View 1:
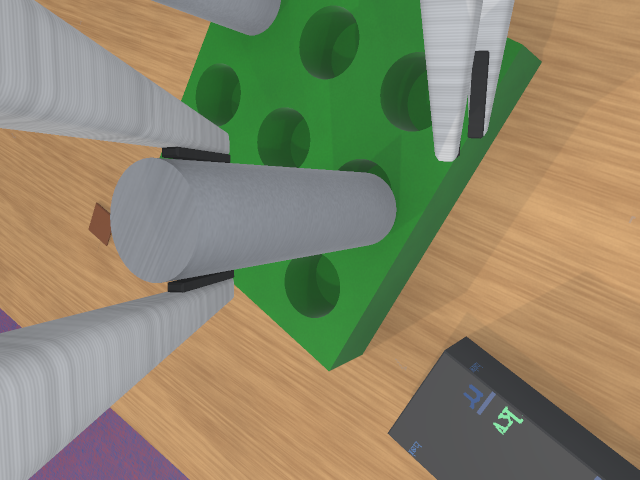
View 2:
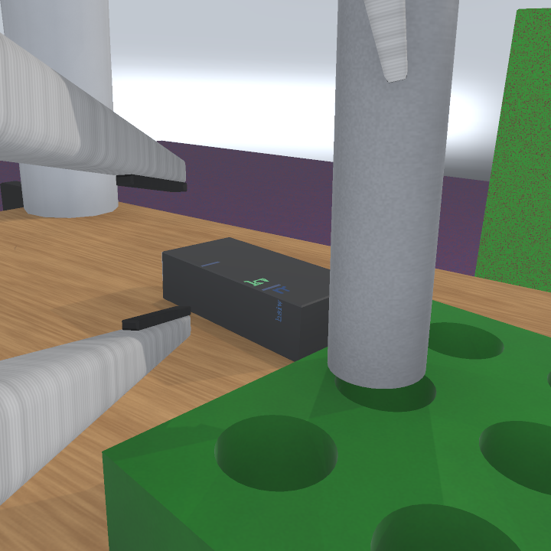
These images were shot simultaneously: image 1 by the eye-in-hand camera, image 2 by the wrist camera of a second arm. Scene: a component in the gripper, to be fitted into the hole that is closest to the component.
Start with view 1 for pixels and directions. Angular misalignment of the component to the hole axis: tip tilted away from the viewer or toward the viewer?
Away
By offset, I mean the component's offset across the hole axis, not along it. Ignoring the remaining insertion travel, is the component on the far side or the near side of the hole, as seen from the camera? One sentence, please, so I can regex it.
It is on the near side.
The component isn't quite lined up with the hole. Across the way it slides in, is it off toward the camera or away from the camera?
toward
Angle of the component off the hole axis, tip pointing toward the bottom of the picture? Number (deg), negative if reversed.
0
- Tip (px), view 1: (362, 209)
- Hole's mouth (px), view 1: (359, 195)
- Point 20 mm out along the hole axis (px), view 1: (332, 195)
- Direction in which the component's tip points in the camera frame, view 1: [0.52, -0.07, 0.85]
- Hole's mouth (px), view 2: (384, 384)
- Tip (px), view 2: (375, 364)
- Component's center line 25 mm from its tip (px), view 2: (380, 284)
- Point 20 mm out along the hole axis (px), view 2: (392, 319)
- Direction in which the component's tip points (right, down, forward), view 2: [0.00, 0.95, 0.32]
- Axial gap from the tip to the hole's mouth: 3 mm
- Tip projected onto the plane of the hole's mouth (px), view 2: (374, 373)
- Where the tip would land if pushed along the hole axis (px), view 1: (366, 209)
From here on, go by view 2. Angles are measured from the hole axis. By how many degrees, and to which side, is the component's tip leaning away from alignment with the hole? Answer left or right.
2 degrees, right
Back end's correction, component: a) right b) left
a
